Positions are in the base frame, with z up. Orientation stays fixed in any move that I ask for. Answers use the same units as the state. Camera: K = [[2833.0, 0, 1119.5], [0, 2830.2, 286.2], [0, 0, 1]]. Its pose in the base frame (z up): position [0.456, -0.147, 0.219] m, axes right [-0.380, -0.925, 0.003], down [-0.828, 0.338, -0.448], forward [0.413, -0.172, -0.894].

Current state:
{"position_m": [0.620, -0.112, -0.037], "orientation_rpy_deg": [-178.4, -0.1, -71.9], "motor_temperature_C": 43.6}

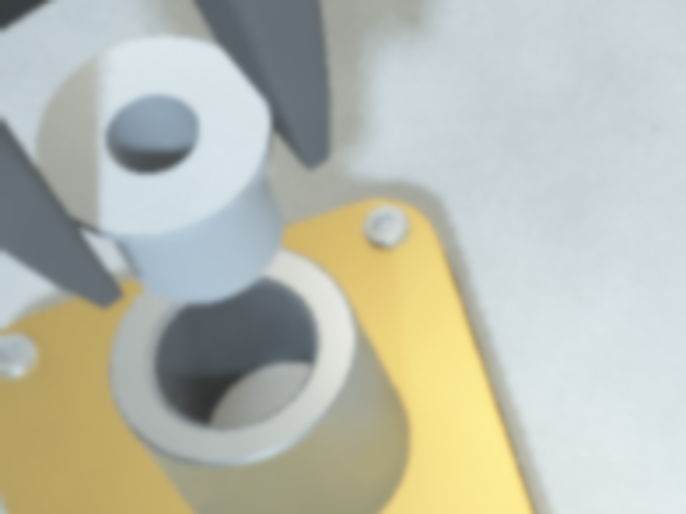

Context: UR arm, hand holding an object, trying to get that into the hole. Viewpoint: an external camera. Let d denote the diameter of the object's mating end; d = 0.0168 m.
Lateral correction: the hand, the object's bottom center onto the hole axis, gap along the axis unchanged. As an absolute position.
[0.615, -0.109, -0.037]
